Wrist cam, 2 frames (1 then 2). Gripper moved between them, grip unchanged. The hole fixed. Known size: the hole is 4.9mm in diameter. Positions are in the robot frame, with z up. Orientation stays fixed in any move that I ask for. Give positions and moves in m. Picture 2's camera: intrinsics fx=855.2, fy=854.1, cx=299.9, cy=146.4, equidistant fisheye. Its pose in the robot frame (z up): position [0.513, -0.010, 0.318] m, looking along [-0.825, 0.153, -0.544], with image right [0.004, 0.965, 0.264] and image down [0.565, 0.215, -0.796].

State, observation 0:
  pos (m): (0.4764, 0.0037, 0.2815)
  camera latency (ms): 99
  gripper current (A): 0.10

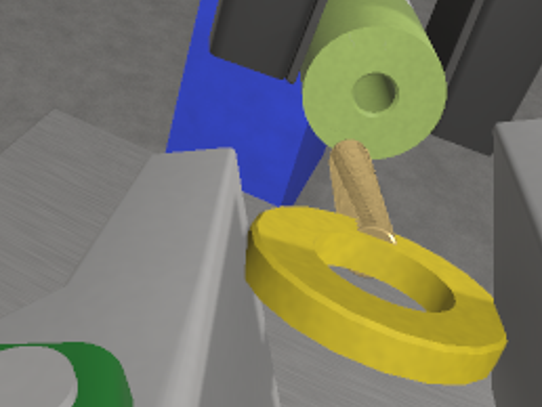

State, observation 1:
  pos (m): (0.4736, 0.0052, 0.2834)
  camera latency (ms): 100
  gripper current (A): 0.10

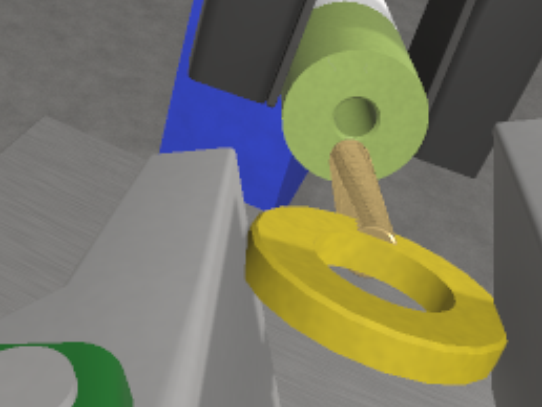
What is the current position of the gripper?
(0.4736, 0.0052, 0.2834)
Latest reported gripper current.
0.10 A
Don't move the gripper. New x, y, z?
(0.4736, 0.0052, 0.2834)
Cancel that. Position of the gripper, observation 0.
(0.4764, 0.0037, 0.2815)
